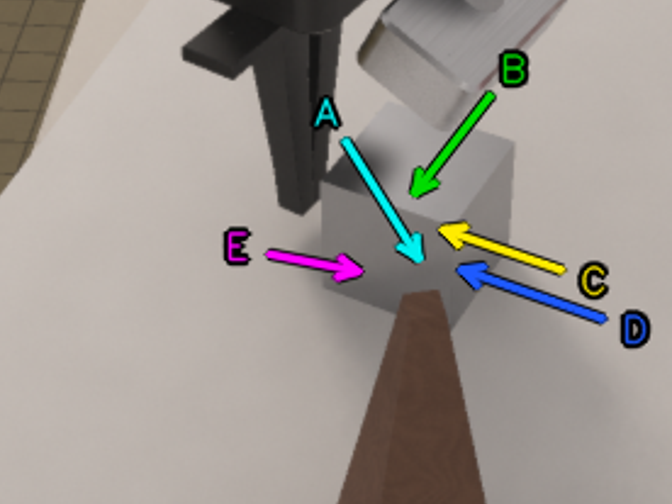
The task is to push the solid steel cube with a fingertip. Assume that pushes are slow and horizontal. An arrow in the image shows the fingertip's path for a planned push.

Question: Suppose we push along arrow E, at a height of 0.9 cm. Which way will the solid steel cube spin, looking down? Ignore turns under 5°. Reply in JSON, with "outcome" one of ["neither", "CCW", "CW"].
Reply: {"outcome": "CCW"}
